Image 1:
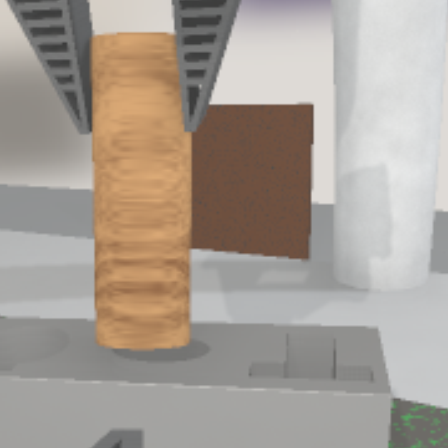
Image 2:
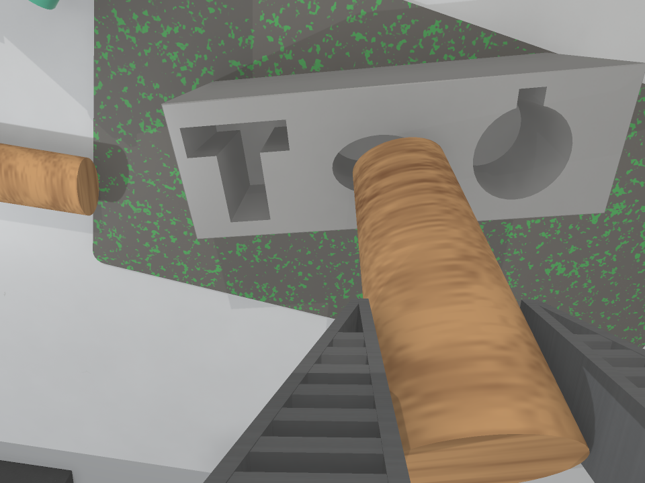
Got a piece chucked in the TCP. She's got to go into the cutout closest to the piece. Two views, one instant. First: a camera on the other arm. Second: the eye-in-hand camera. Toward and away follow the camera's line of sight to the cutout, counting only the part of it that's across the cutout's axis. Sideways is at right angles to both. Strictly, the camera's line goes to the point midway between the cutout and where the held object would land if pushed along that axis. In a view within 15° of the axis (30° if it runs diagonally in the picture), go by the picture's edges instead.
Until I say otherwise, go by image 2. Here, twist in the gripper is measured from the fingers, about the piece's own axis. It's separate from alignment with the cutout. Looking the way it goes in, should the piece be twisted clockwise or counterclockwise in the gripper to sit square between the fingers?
It should be twisted clockwise in the gripper.
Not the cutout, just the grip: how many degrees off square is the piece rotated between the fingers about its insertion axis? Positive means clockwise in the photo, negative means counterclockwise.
-16.4°
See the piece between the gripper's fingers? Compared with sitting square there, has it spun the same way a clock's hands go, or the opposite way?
It has spun the opposite way to a clock's hands, by 16.4°.
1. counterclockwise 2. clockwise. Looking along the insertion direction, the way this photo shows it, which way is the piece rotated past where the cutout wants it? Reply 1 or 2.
1
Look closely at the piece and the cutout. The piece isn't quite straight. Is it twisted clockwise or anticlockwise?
anticlockwise
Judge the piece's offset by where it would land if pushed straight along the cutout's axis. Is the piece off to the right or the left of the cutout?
It's off to the right.
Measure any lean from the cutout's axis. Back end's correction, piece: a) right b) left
a
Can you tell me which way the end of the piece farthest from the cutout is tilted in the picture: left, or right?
Left
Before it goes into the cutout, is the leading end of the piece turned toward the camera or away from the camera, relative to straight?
toward
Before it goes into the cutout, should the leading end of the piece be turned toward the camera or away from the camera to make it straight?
away
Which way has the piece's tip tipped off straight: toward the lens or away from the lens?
Toward the lens, by 9.7°.
